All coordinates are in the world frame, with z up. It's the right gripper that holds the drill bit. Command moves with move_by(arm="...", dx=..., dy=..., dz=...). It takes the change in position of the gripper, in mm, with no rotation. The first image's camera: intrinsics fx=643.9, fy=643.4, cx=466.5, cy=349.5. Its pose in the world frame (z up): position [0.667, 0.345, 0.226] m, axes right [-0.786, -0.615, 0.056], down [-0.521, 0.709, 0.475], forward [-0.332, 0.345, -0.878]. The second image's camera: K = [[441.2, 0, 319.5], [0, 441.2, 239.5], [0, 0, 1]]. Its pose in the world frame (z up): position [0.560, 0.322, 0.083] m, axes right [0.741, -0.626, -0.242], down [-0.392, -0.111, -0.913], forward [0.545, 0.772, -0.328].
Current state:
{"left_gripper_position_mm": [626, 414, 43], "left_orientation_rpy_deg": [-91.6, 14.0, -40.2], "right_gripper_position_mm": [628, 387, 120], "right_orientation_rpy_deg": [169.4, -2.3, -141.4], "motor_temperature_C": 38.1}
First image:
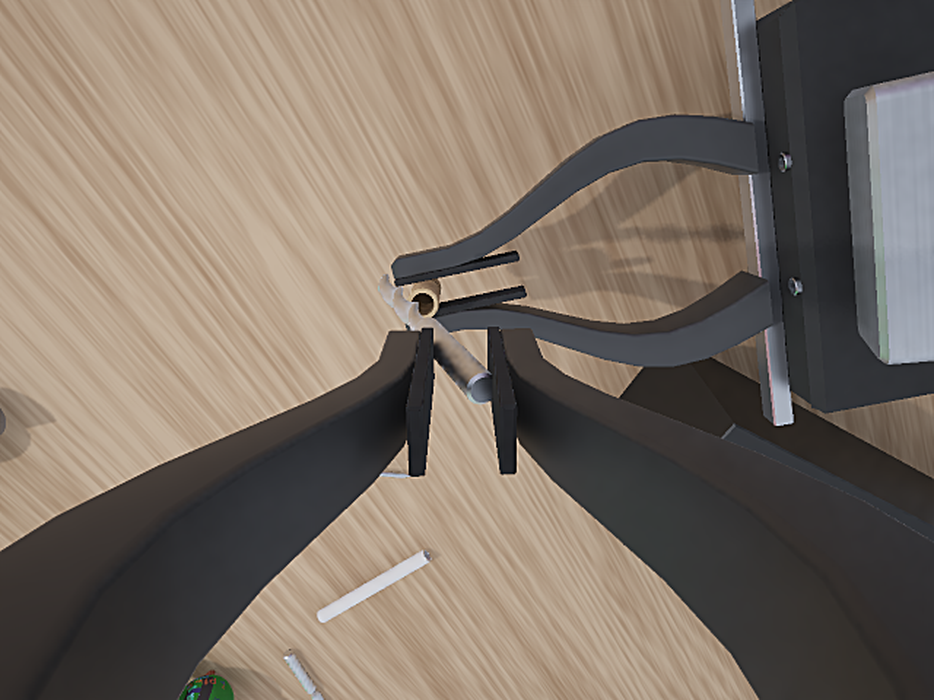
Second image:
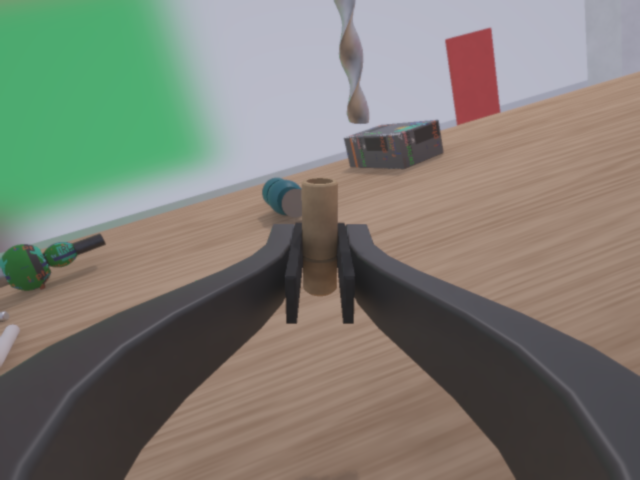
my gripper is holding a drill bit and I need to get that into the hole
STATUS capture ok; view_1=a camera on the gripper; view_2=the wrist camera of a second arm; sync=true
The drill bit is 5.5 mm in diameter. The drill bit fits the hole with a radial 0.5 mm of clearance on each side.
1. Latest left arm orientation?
[-91.6, 14.0, -40.2]
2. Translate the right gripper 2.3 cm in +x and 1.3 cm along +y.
move_by(arm="right", dx=23, dy=13, dz=0)
